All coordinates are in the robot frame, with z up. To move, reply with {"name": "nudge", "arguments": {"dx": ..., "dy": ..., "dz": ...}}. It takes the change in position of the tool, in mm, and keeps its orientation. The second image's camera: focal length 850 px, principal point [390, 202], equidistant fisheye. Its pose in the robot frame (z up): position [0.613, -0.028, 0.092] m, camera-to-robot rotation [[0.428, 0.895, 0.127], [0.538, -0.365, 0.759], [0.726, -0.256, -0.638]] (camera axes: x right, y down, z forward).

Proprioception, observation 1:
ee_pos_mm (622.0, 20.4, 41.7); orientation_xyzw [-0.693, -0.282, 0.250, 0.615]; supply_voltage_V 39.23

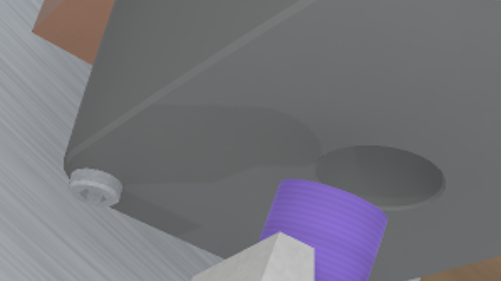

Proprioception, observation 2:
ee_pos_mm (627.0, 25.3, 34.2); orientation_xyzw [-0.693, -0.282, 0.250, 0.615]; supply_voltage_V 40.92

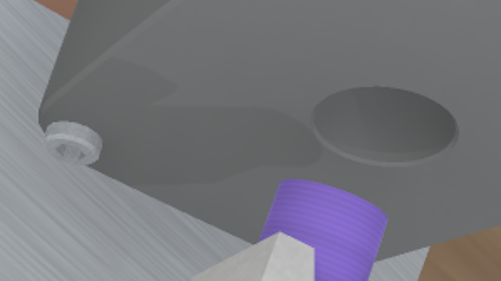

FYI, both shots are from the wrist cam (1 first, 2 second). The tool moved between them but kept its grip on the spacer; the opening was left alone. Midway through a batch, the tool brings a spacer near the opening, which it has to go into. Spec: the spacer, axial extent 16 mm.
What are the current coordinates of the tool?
(627.0, 25.3, 34.2)

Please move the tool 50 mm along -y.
{"name": "nudge", "arguments": {"dx": 0.0, "dy": -50.0, "dz": 0.0}}

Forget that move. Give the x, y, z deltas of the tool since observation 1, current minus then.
(5.0, 4.9, -7.5)

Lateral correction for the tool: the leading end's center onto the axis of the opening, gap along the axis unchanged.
{"name": "nudge", "arguments": {"dx": 0.2, "dy": 0.2, "dz": 5.7}}
